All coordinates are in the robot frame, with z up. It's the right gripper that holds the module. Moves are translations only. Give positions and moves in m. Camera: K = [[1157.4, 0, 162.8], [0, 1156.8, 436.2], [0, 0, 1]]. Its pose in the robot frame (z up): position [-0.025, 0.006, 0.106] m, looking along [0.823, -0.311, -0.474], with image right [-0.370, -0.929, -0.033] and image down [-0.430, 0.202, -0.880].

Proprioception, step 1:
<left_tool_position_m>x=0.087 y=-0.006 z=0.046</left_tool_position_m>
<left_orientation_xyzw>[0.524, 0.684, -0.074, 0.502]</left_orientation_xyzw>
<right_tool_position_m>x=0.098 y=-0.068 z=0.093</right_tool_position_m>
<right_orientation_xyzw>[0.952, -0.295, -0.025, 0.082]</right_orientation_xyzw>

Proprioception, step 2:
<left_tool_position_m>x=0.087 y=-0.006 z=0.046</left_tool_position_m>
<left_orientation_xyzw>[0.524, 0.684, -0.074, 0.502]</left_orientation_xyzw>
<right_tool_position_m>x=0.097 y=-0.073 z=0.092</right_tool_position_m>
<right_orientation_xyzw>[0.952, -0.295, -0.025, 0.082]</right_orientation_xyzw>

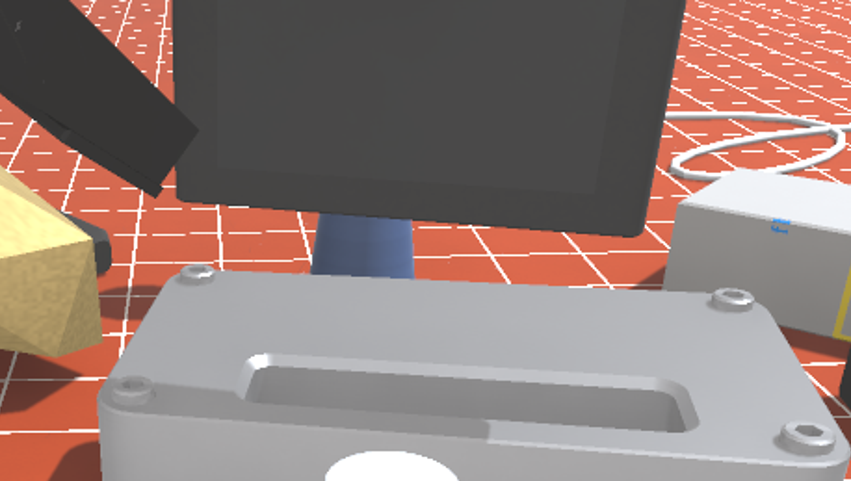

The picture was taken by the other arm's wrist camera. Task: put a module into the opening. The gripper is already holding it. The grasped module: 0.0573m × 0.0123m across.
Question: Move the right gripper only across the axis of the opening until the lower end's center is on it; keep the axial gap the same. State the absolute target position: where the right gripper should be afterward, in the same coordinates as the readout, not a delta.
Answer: x=0.096 y=-0.083 z=0.092

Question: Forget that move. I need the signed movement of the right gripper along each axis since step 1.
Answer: x=-0.001 y=-0.005 z=-0.001
